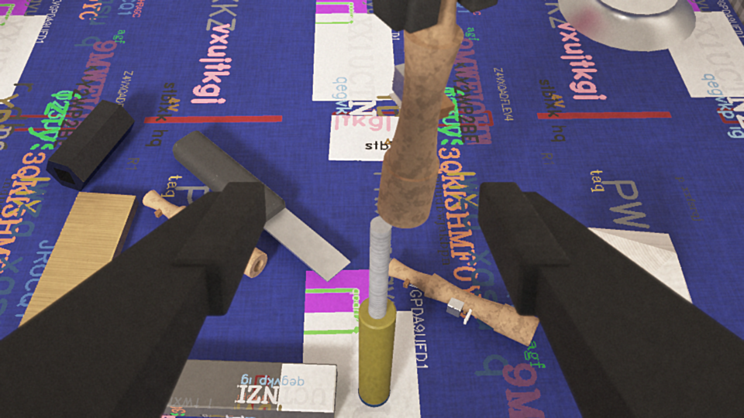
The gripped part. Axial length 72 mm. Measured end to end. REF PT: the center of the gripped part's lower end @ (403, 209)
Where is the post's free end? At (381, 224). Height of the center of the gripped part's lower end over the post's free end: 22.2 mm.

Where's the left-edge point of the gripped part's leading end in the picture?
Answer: (377, 206)
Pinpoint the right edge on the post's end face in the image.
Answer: (391, 225)
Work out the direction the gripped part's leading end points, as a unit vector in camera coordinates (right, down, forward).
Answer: [-0.08, 0.67, 0.74]
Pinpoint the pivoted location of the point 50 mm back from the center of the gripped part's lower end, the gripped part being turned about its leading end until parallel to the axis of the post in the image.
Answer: (416, 48)
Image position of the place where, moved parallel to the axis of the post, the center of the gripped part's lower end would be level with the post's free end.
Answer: (399, 258)
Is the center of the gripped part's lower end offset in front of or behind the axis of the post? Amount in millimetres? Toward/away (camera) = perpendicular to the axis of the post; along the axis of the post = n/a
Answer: in front, 11.3 mm
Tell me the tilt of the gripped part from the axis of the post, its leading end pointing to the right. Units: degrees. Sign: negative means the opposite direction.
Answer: -4
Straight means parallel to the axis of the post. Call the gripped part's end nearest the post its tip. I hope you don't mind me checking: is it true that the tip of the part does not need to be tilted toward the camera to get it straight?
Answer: Yes
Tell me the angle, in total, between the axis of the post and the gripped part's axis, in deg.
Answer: 5°
